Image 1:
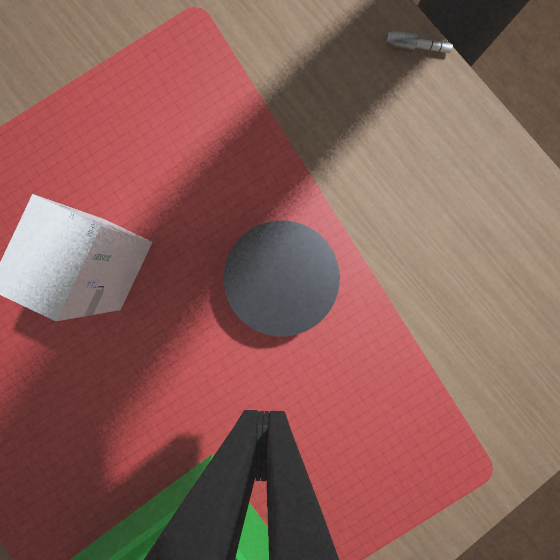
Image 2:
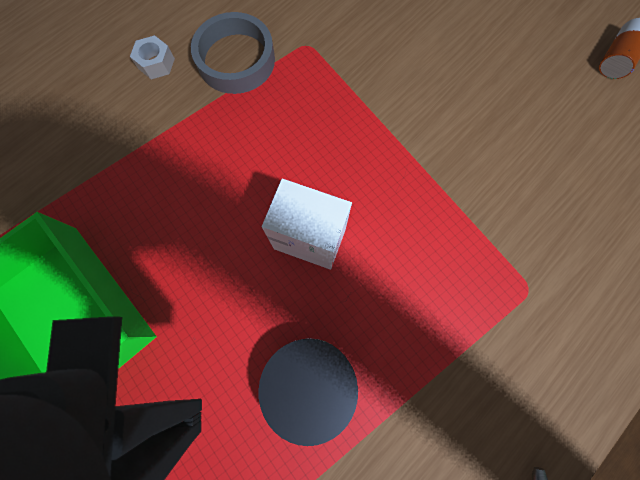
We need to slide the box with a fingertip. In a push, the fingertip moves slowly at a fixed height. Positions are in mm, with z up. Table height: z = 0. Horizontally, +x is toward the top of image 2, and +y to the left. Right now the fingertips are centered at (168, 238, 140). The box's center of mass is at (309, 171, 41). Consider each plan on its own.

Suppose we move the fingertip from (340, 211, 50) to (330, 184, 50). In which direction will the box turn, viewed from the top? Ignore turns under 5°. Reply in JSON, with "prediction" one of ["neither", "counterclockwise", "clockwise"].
{"prediction": "clockwise"}

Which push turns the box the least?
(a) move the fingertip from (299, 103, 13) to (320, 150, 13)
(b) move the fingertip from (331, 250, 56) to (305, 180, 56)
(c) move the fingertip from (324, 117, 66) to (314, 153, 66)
(c)

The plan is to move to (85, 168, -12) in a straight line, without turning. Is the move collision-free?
No.
